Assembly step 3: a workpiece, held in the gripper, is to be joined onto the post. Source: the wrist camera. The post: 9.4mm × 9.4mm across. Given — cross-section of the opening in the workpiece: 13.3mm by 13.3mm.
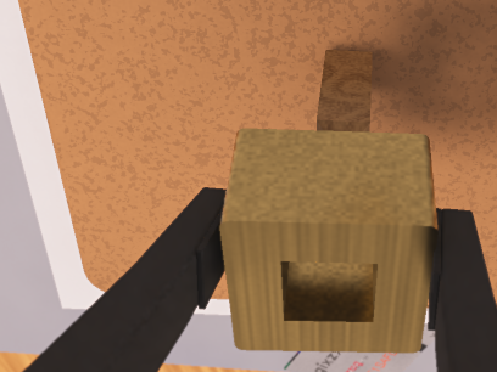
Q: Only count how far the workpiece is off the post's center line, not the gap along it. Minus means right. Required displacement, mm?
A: -0.9 mm
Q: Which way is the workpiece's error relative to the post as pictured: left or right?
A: Left
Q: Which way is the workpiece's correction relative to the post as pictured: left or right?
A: Right
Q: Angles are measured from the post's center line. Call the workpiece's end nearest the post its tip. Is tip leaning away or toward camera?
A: toward
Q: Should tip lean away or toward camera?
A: away
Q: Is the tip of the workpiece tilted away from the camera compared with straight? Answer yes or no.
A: no
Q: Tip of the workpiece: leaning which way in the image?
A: Left
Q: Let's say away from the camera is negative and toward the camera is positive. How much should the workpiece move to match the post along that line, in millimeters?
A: -1.2 mm
